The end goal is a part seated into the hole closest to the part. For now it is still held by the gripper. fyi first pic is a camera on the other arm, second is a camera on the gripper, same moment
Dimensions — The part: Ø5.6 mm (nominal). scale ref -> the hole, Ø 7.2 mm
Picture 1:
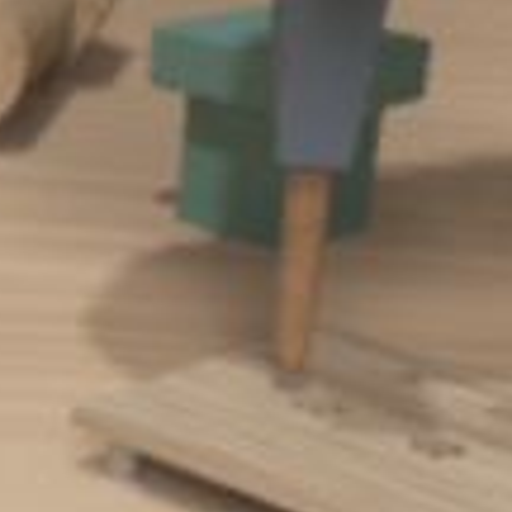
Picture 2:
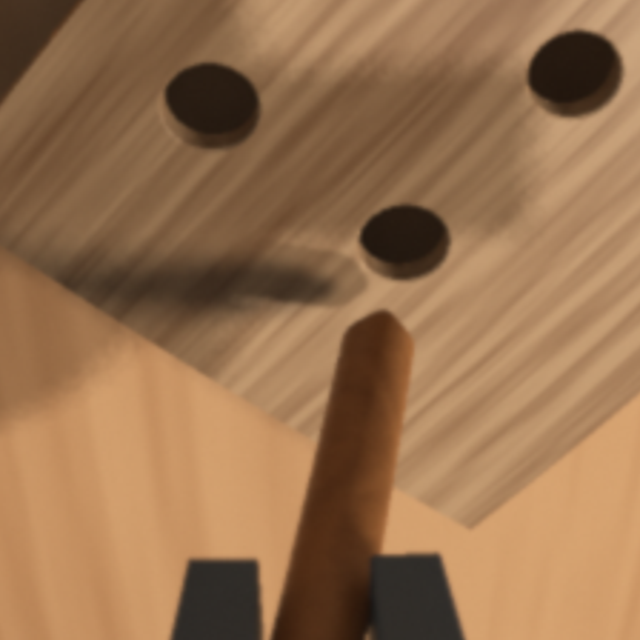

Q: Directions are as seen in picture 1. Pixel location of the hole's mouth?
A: (318, 404)
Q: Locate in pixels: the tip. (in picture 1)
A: (289, 369)
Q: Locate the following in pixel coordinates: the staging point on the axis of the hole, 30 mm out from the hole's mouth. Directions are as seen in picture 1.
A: (347, 187)
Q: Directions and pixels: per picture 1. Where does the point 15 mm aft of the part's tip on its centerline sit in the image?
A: (300, 258)
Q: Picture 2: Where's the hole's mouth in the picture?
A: (403, 244)
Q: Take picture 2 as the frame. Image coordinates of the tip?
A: (383, 319)
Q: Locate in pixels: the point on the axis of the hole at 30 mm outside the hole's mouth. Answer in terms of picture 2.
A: (442, 524)
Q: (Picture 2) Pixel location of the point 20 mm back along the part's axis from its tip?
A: (346, 502)
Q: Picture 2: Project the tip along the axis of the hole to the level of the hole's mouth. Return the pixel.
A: (379, 288)
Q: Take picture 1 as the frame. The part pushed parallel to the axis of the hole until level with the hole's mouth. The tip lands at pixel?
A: (285, 398)
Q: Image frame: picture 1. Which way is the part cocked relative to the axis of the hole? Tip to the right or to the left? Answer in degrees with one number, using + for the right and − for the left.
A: +1
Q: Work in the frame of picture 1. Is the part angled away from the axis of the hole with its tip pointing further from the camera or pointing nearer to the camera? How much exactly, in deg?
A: 10° nearer
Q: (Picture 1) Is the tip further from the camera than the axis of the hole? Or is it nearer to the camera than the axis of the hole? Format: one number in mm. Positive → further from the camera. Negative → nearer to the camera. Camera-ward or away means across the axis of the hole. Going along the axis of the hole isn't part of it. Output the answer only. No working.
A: +1.2
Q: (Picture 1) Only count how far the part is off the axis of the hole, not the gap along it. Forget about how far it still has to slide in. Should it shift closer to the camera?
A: Yes
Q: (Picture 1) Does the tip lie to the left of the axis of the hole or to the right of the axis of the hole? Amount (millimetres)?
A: 4.5 mm left
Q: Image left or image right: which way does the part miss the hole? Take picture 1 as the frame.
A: Image left
